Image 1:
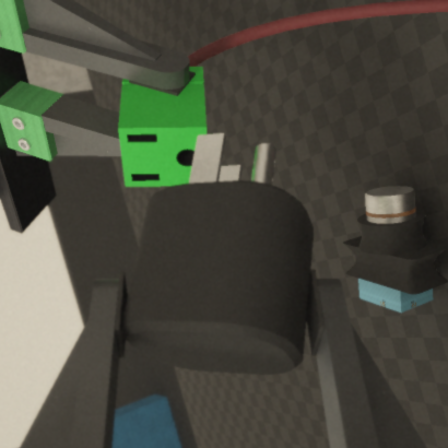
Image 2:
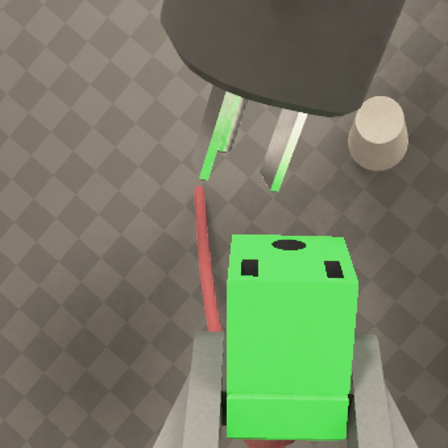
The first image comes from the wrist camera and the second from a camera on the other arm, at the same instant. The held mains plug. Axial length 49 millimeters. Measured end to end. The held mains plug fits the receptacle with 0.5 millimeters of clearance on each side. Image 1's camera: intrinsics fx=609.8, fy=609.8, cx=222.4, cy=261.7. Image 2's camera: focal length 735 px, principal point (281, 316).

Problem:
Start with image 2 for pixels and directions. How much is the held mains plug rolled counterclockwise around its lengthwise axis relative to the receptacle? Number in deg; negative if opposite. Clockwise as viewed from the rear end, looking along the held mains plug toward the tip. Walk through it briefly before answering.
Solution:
Across its tip, its midline runs from (187, 156) to (263, 169)
Matched to the receptacle, that would run from (186, 150) to (265, 175)
So it's rolled about 19° counterclockwise
Answer: 19
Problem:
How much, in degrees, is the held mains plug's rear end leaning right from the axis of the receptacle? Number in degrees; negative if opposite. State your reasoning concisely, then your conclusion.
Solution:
Tip at (226, 163)
20 mm back along its center line: (263, 51)
If it were straight, that would be at (227, 40)
The difference has a component of 36.5 px right
At about 6.24 px/mm, that's 36.5 / 6.24 = 5.8 mm
Its rear end leans asin(5.8 / 20) = 17° that way, so its tip points left
Answer: 17
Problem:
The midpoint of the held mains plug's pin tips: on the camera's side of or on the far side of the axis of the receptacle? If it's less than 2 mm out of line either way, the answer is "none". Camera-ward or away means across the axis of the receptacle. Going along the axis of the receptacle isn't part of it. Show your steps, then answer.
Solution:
Image 2: tip at (226, 163), receptacle at (290, 256)
Image 1: tip at (241, 149), receptacle at (164, 158)
Let g be the gap along the axis, d the offset away from image 2's camera, and s the offset to the right in image 2
s ≈ -10.9 mm
In image 2 it looks 15.7 mm out along the axis: 0.94 g + 0.34 d + 0.02 s = 15.7
In image 1 it looks 17.8 mm across the axis (right is positive): 1.0 d + 0.05 s = 17.8
Solving: g = 10.3 mm, d = 18.3 mm
Answer: far side
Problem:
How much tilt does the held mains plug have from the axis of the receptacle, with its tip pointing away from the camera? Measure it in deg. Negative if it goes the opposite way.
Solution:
11
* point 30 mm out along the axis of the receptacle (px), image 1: (163, 246)
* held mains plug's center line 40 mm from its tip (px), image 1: (217, 312)
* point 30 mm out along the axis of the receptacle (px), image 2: (299, 54)
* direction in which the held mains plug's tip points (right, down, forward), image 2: [-0.33, 0.78, 0.54]
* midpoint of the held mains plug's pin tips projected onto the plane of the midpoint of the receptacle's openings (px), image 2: (226, 220)
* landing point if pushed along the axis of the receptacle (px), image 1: (238, 122)
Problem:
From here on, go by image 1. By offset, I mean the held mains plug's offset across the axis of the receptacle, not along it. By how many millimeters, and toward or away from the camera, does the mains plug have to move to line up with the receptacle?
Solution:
10.1 mm away from the camera.
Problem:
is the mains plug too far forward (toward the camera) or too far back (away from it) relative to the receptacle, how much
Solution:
too far forward, 10.1 mm
